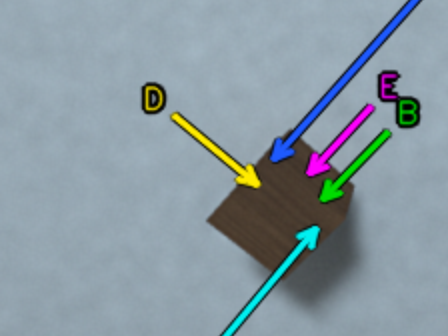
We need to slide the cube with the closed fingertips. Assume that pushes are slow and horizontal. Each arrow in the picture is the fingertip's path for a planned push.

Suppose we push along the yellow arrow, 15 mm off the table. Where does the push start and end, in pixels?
From (174, 116) to (256, 183)

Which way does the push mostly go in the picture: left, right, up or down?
right

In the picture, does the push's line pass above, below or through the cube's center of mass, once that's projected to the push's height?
Through it

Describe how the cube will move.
It slides along with almost no turn.
